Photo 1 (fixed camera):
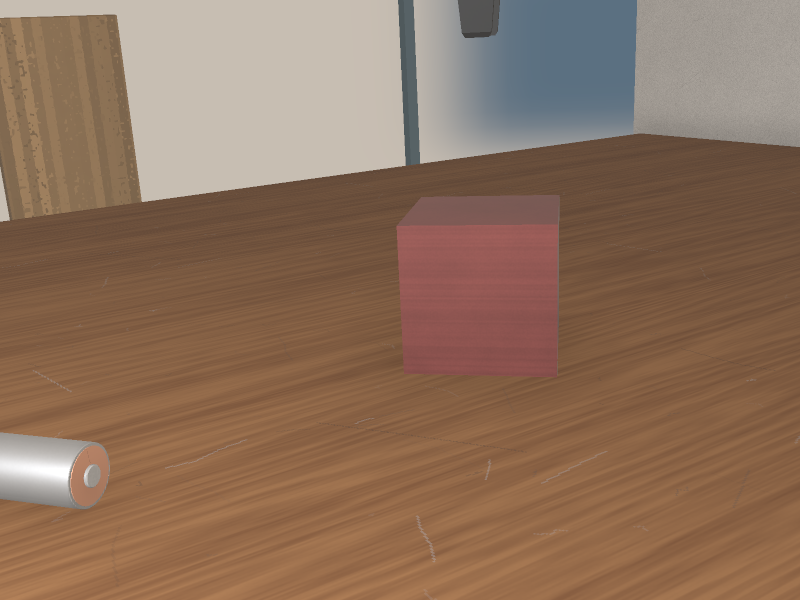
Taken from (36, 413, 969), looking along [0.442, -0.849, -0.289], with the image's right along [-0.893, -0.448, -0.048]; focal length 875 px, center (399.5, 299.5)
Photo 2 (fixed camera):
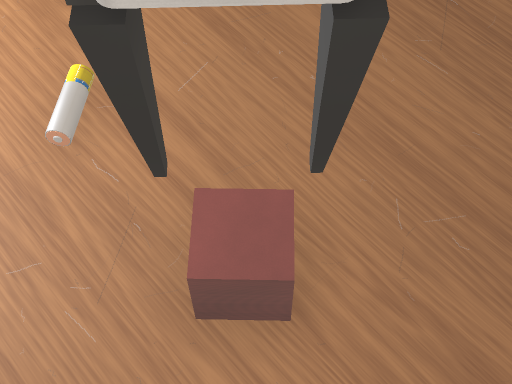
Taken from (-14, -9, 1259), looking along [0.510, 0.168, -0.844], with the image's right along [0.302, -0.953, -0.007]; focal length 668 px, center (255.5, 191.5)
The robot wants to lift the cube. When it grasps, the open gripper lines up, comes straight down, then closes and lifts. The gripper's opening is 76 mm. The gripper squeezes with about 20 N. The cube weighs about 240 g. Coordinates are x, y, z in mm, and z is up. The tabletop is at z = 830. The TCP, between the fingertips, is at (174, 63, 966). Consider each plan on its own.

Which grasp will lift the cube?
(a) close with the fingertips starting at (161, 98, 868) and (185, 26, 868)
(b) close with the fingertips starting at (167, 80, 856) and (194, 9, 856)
(a)
